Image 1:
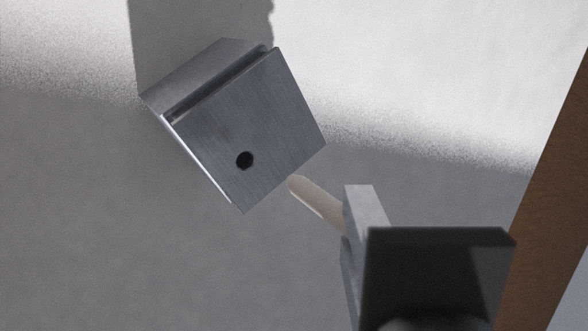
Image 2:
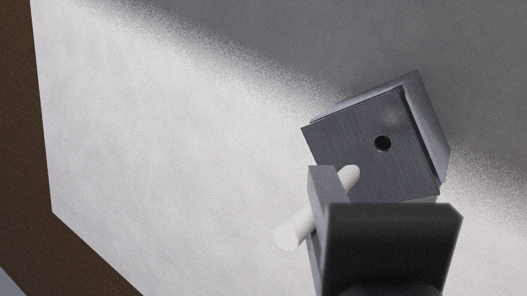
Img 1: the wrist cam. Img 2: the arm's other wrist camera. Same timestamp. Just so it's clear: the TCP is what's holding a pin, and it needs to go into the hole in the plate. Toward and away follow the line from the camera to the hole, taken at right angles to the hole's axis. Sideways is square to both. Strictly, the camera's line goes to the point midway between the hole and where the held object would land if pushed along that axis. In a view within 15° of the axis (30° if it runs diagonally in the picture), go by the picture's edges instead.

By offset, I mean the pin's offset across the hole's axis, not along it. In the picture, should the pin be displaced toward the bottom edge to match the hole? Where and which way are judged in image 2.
No
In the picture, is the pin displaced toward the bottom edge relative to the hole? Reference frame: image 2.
Yes
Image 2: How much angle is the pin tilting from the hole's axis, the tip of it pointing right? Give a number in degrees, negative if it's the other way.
1.7
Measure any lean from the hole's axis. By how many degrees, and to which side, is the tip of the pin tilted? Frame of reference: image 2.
1.7° to the right
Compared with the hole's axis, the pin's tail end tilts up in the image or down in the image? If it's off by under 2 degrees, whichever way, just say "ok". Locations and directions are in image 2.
up
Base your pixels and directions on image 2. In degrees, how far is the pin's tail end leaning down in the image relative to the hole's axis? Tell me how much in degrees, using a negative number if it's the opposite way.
-3.3
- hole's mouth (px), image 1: (245, 161)
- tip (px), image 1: (291, 180)
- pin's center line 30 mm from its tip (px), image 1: (327, 207)
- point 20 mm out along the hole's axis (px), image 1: (260, 172)
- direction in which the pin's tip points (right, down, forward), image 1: [-0.55, -0.37, 0.75]
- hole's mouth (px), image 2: (382, 143)
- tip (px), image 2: (353, 170)
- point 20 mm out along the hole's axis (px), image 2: (374, 153)
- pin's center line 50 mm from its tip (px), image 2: (318, 206)
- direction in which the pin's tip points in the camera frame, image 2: [0.55, -0.26, 0.80]
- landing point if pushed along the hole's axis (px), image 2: (373, 146)
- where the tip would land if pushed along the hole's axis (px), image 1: (254, 154)
